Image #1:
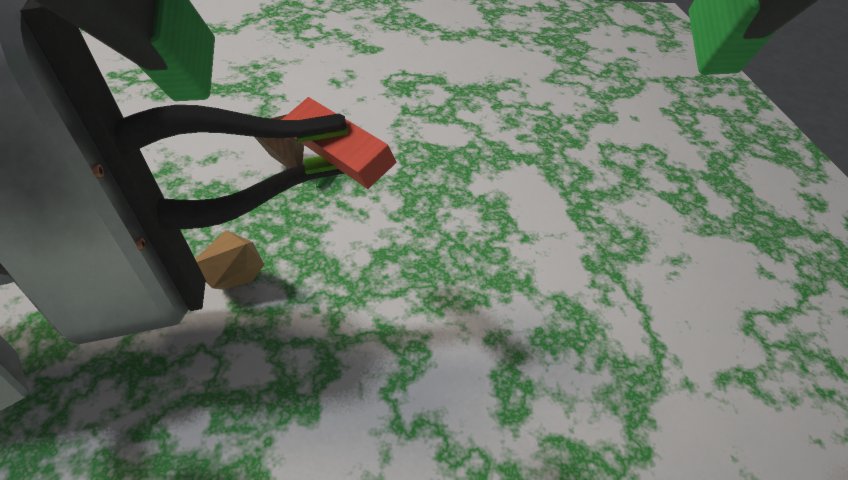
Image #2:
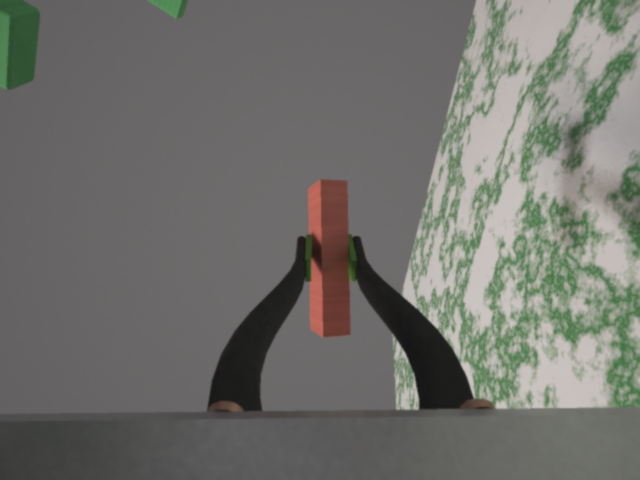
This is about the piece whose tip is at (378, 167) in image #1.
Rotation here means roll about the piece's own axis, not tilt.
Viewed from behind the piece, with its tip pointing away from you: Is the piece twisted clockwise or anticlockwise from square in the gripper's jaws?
clockwise
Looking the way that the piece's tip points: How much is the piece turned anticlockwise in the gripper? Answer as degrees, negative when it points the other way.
-17
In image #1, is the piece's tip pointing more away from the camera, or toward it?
toward
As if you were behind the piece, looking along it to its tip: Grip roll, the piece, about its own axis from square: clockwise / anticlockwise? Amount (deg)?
17° clockwise
